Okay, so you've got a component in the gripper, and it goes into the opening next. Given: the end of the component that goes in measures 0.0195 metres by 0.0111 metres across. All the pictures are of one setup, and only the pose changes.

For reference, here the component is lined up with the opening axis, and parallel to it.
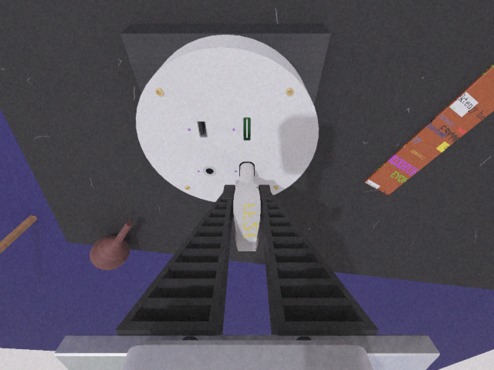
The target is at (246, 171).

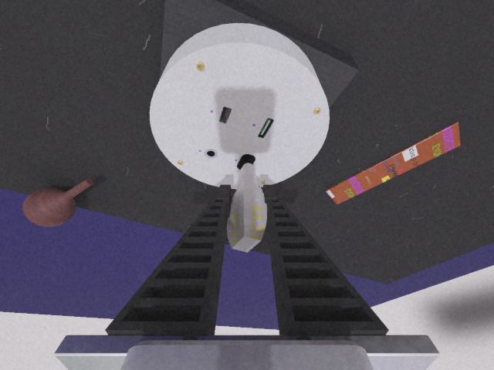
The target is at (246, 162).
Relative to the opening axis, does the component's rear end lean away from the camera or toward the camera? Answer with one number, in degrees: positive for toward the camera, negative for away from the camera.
7
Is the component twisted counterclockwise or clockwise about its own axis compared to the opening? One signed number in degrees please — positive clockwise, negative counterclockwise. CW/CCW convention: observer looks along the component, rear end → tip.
7
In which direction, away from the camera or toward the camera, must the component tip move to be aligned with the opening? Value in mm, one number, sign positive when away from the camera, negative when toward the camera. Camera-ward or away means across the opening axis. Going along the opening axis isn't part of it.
2

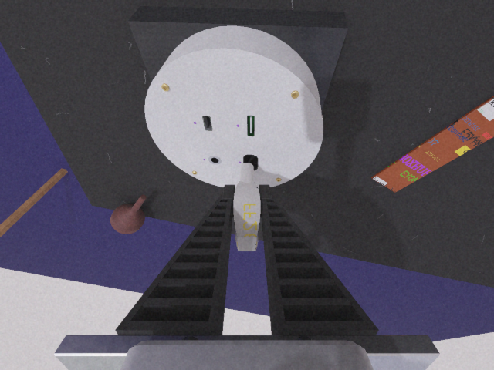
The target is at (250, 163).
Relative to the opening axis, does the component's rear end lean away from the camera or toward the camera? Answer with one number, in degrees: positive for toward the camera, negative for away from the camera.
10
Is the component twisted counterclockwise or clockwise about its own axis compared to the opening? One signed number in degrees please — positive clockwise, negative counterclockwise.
0
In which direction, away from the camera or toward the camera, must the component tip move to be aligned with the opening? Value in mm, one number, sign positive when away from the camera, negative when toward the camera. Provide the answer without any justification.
0

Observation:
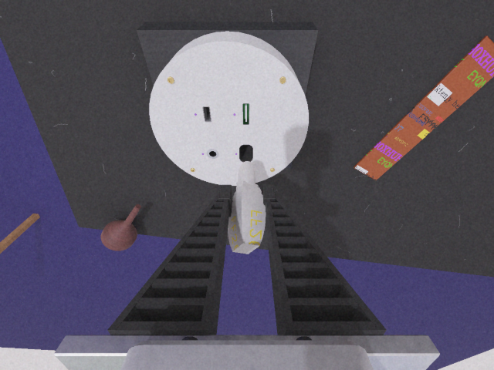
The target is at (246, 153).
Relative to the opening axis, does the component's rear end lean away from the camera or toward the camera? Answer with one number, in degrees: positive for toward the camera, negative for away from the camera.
-8
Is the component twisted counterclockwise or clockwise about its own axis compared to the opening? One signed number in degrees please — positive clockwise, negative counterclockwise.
24
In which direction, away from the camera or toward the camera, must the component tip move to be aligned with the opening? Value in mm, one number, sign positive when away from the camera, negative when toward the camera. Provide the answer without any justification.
6

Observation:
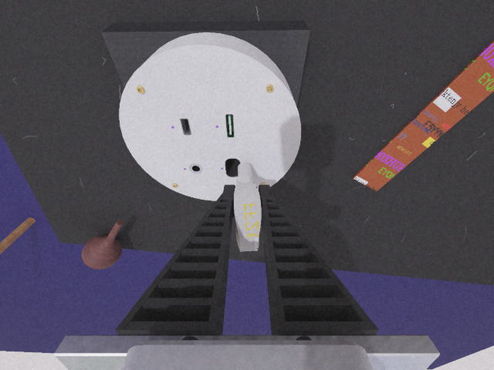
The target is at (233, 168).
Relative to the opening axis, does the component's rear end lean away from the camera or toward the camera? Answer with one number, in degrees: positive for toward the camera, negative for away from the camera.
0
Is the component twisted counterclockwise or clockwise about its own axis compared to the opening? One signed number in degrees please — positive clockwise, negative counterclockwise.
0
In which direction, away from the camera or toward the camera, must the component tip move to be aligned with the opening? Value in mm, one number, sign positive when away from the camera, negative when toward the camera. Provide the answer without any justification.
0

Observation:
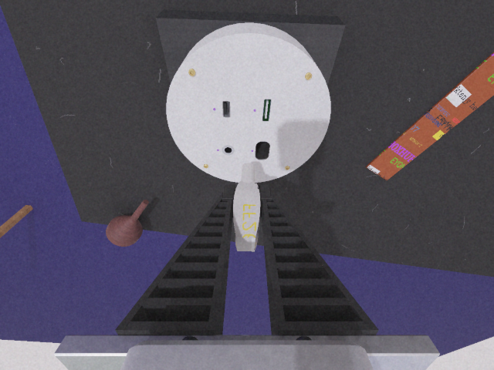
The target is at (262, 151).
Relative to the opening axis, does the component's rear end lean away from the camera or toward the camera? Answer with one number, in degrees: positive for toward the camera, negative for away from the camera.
1
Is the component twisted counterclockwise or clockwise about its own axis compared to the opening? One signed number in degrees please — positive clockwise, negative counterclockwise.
-2
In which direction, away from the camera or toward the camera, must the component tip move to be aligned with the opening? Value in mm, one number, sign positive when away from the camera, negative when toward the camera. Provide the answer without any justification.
0

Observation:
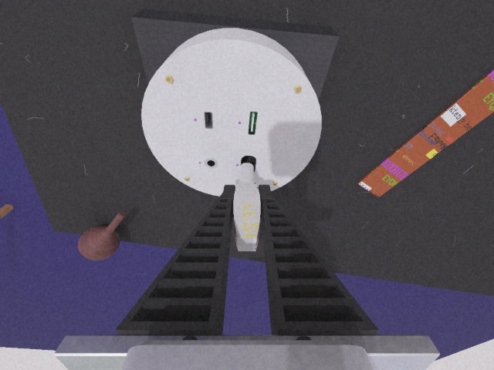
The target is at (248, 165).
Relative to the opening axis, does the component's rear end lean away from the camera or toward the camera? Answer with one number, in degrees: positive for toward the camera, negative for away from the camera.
0
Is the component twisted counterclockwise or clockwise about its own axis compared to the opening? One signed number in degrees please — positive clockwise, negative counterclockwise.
-4
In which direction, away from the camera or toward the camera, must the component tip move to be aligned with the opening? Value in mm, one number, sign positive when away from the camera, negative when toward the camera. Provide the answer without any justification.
-1

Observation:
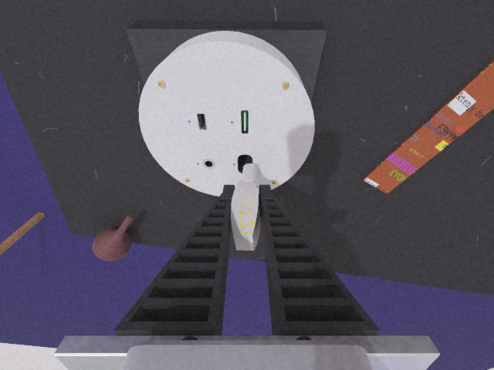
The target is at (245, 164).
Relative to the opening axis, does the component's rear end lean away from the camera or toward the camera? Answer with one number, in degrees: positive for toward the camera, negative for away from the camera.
1
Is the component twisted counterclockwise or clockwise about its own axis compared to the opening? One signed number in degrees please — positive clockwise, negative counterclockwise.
-5
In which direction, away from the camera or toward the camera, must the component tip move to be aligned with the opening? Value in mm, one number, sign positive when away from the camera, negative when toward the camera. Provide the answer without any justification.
-2
